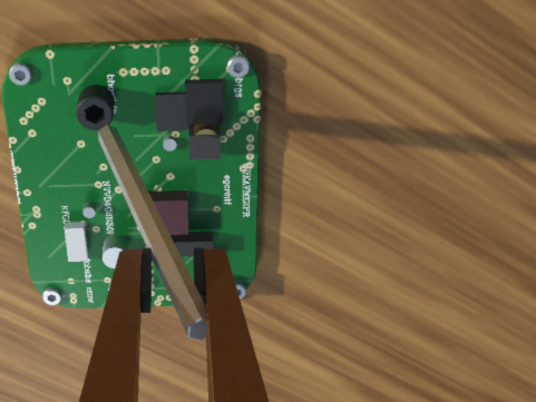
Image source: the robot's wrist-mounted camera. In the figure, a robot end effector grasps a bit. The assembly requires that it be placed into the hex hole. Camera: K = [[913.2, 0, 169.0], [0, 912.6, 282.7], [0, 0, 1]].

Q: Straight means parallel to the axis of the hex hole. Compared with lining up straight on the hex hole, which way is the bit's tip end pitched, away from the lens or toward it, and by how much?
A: Away from the lens, 3°
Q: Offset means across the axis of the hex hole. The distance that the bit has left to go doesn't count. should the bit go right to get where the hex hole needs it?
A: no
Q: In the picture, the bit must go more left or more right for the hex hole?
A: More left
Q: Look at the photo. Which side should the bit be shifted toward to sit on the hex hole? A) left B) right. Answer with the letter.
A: A
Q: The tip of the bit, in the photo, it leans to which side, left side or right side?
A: left
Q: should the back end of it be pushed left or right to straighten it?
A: left
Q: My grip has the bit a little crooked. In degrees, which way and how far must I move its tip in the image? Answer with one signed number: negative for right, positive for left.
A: -15°
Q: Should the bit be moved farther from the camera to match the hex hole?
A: Yes
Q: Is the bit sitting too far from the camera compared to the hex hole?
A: No
